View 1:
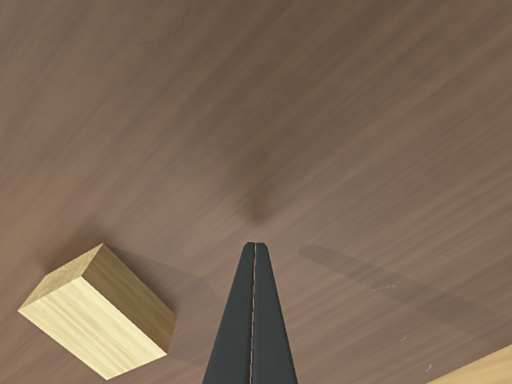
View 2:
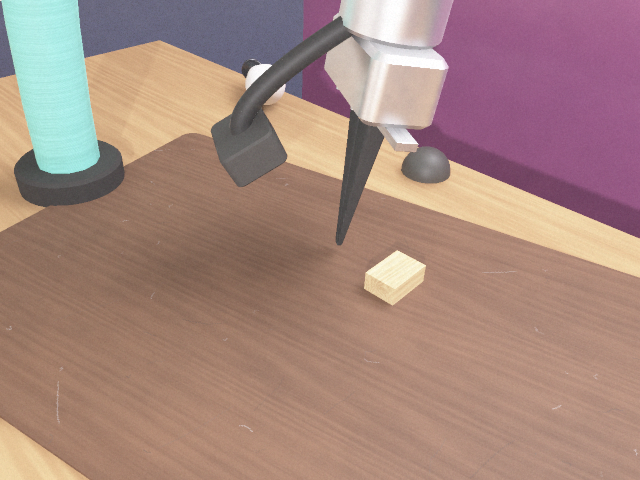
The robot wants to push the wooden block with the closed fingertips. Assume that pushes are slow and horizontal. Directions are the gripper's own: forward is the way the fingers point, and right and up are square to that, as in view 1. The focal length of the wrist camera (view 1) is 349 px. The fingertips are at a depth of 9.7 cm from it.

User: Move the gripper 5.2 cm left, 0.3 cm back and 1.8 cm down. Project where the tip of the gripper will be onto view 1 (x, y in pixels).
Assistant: [83, 288]

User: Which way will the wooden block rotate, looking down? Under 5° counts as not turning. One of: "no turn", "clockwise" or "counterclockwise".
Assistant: counterclockwise
